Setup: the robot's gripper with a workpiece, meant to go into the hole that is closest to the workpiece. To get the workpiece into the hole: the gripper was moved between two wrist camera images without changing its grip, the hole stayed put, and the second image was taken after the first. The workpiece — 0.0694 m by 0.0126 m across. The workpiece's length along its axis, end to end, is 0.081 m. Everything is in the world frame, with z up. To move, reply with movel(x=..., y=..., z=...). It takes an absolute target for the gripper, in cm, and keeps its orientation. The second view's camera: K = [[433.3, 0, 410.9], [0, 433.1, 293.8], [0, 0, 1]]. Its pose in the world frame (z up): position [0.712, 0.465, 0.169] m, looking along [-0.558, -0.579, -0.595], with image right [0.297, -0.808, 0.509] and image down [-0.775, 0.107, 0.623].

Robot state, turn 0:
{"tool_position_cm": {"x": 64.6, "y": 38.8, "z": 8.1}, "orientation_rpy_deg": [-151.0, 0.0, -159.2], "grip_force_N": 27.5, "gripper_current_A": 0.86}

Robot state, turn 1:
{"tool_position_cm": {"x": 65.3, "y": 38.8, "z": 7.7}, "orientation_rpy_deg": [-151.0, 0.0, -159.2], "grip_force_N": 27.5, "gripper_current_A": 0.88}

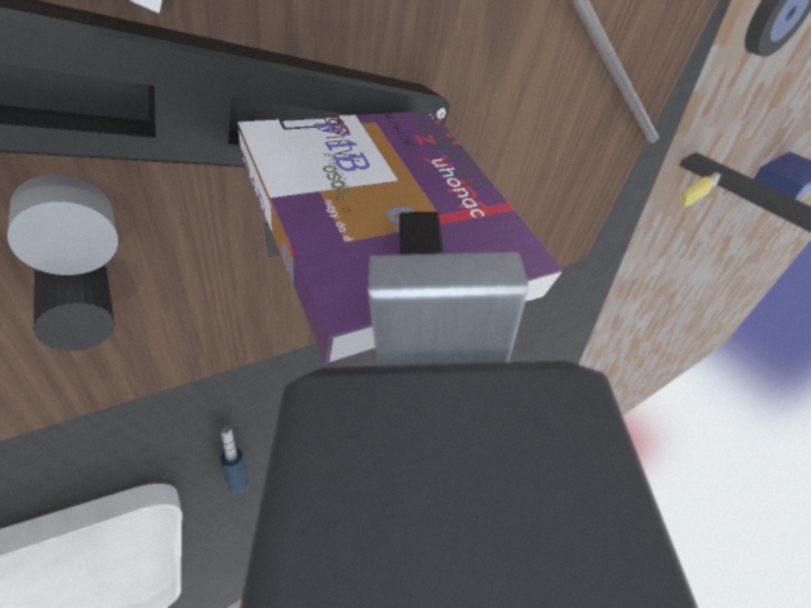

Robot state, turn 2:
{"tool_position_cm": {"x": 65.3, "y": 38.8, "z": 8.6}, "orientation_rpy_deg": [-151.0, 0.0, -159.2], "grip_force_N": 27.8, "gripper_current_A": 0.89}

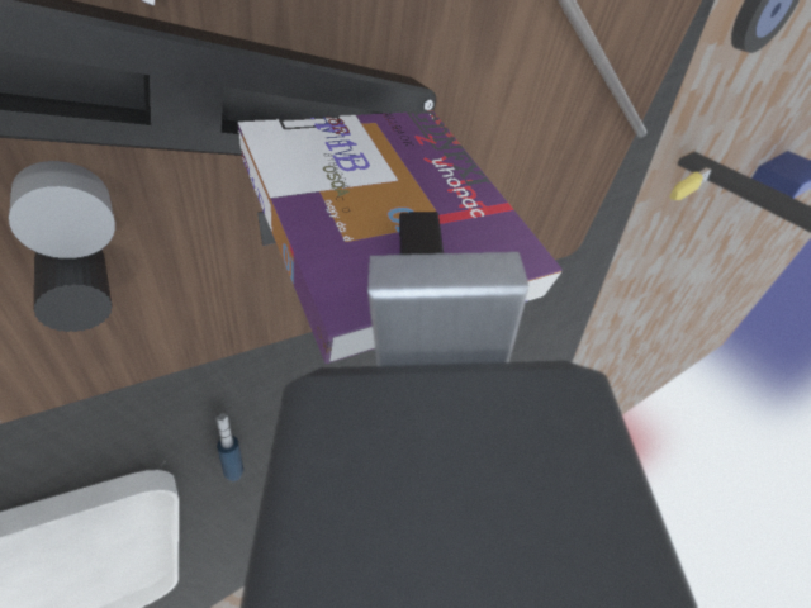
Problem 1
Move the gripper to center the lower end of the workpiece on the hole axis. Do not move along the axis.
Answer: movel(x=65.0, y=38.9, z=8.6)

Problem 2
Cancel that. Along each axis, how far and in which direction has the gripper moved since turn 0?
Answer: {"x": 0.7, "y": 0.0, "z": 0.5}

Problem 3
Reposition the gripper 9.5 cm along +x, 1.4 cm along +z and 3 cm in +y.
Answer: movel(x=74.8, y=41.8, z=10.0)
